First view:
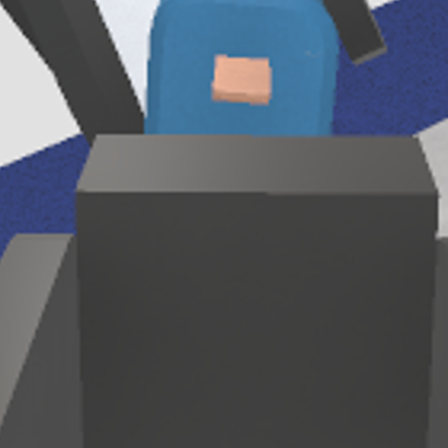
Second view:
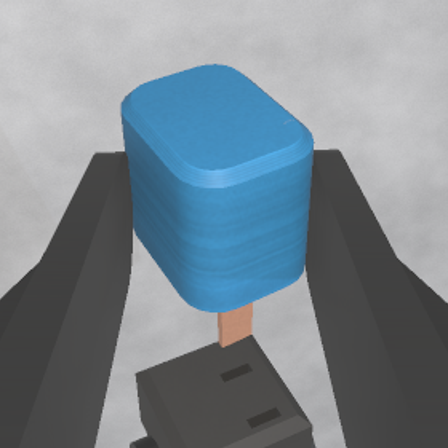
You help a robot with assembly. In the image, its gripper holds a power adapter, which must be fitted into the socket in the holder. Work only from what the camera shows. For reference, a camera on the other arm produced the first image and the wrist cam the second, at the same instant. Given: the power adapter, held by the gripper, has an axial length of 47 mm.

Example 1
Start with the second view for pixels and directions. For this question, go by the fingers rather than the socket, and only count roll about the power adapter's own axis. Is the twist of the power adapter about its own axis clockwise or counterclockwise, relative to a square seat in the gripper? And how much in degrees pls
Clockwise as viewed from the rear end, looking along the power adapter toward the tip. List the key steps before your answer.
Across its tip, its midline runs from (203,323) to (232,310)
Square in the fingers, that would run from (201,316) to (234,316)
So it's rolled about 29° counterclockwise
So: counterclockwise, 29°
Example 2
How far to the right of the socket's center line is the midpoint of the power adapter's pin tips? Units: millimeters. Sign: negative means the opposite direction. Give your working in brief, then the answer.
Tip at (218,316), socket at (249,394)
Gap along the axis ≈ 29.6 mm
Pushed straight in, it lands at (219,410)
Its miss has a component of 30.2 px left
Scale that way ≈ 4.7 px/mm
Offset = 30.2 / 4.7 = 6.4 mm
So: -6.4
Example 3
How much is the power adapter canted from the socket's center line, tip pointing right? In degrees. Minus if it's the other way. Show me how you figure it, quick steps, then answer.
Tip at (218,316)
30 mm back along its center line: (215,195)
If it were straight, that would be at (216,195)
The difference has a component of 0.8 px left
At about 6.0 px/mm, that's 0.8 / 6.0 = 0.1 mm
Its rear end leans asin(0.1 / 30) = 0° that way
So: 0
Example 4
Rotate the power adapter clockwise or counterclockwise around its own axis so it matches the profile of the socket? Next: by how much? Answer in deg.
clockwise, 4°
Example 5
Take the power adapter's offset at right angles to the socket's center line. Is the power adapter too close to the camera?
Yes.
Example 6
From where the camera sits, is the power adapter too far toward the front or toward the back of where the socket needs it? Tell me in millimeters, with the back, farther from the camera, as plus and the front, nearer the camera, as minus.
-4.2 mm
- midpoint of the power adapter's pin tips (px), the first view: (236,152)
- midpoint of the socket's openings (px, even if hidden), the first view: (313,245)
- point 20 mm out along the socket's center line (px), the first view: (307,184)
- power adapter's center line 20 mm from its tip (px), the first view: (239,110)
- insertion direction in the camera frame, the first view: [0.00, 0.33, -0.94]
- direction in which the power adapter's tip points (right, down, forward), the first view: [0.00, 0.33, -0.95]
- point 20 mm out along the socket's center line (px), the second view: (251,333)
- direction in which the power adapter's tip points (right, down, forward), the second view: [0.03, 0.81, 0.59]
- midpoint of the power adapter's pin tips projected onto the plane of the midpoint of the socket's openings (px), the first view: (232,236)
